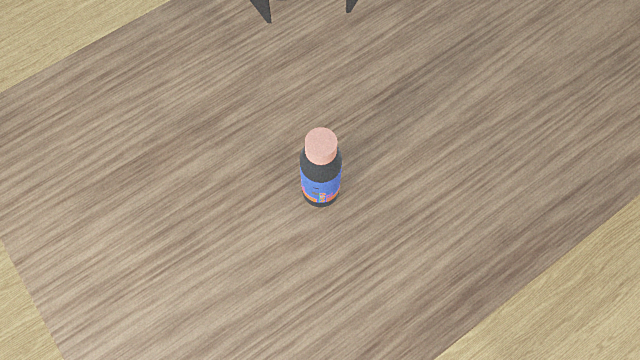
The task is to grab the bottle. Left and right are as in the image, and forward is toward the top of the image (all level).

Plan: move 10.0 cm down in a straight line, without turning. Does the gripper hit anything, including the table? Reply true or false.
false
